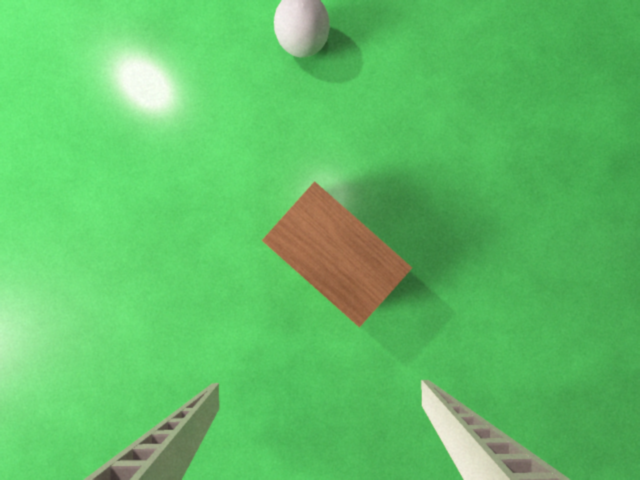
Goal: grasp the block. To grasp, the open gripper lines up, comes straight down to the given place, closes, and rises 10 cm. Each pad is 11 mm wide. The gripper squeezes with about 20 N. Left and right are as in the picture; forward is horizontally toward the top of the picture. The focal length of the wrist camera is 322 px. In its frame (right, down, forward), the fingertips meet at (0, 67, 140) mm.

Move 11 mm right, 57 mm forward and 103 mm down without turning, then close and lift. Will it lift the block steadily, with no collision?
No.

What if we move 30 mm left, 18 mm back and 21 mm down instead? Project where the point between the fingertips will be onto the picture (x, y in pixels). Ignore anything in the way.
(259, 411)

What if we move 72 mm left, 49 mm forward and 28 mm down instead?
(182, 275)

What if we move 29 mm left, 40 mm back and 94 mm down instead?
(279, 388)

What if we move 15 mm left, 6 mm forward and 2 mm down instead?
(285, 378)

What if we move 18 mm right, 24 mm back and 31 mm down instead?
(353, 411)

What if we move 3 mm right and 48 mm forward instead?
(327, 282)

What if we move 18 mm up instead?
(320, 416)
